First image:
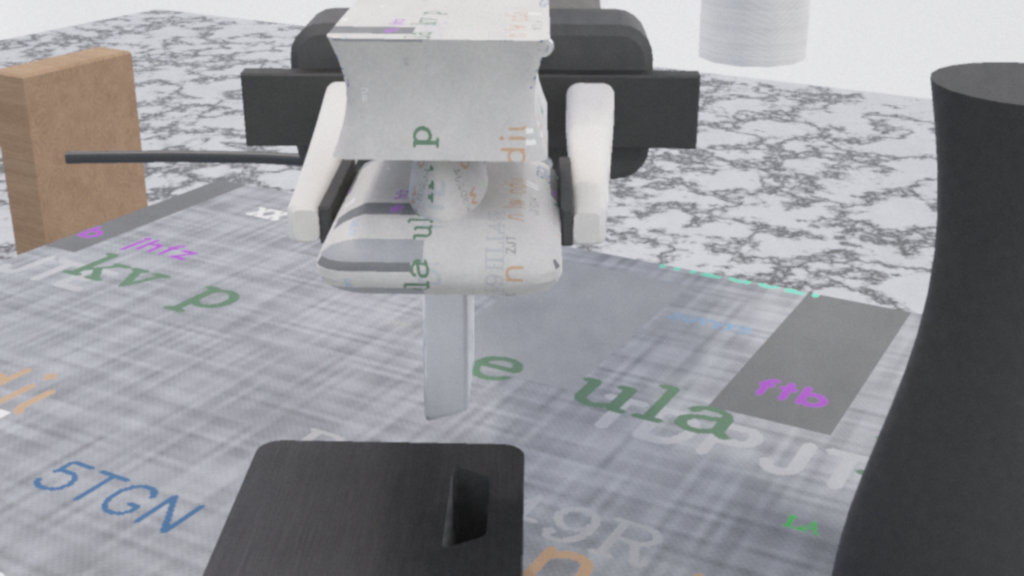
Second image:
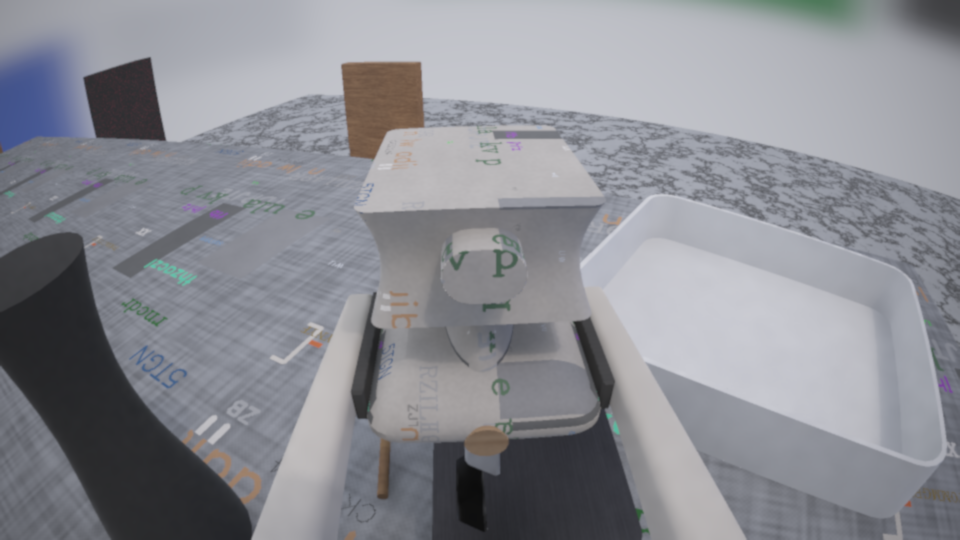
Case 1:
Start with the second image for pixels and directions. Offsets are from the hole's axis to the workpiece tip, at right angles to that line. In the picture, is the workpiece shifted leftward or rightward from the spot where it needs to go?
It's shifted rightward.
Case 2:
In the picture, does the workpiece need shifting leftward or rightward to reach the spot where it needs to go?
It needs shifting leftward.
